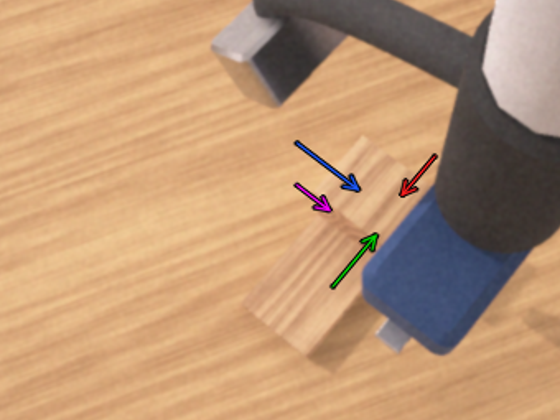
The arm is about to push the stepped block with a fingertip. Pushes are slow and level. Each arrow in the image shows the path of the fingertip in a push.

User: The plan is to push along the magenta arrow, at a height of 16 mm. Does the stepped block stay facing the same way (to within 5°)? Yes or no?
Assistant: Yes
